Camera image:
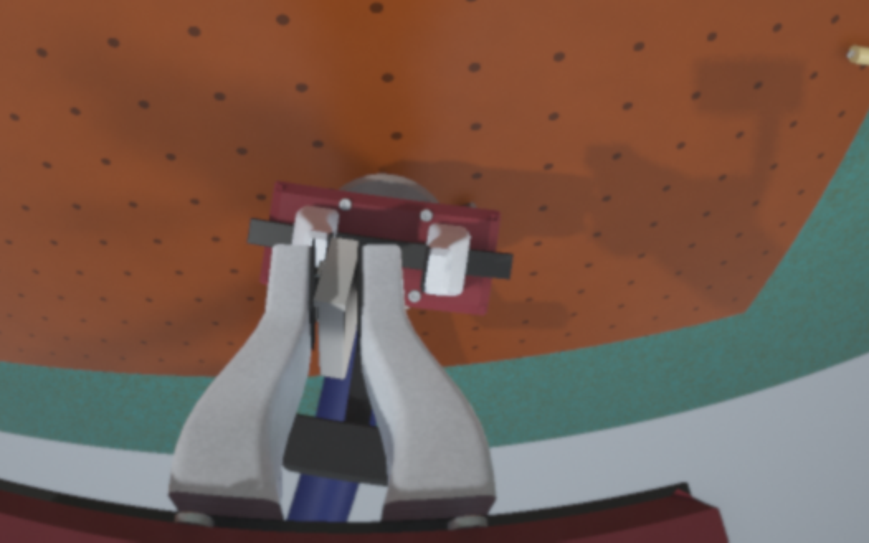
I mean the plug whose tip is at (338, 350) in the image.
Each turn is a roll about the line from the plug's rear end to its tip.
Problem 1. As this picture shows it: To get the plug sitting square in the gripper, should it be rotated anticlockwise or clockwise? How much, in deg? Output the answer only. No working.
anticlockwise, 10.8°
